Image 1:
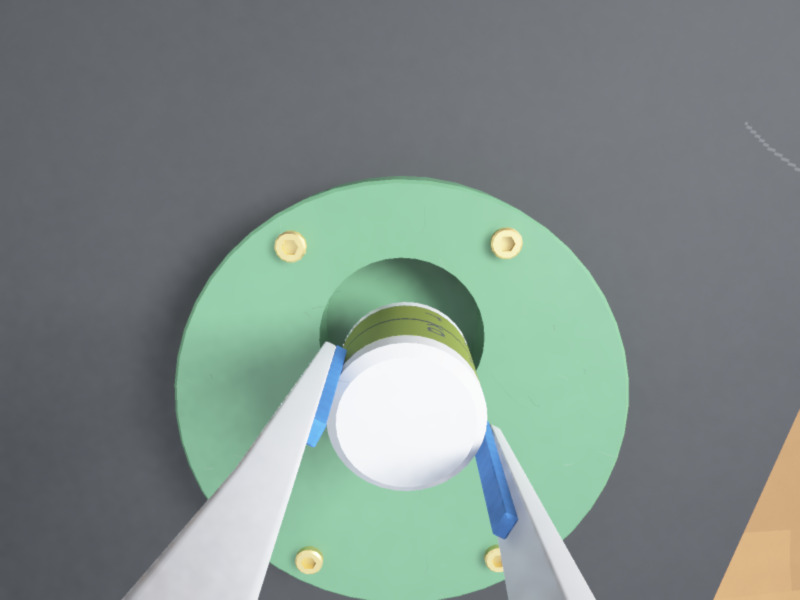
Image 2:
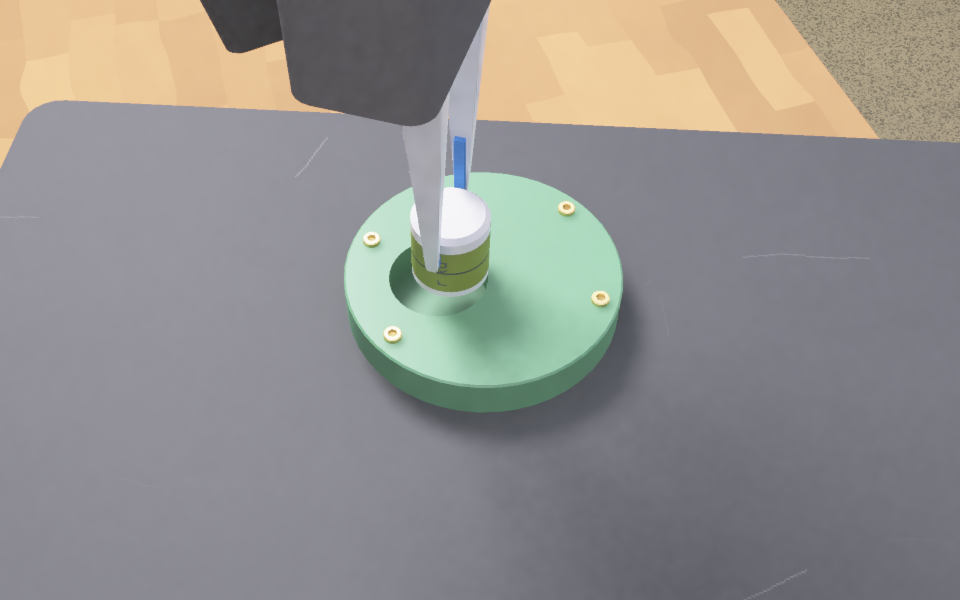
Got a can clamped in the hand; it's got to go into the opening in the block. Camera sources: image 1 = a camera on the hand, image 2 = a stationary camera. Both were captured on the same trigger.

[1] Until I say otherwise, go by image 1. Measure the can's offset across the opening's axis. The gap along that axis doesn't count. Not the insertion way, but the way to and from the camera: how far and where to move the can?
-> 4.8 mm closer to the camera
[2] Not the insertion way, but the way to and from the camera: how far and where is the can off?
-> 4.8 mm too far from the camera
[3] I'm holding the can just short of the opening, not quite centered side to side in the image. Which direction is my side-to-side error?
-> Rightward.
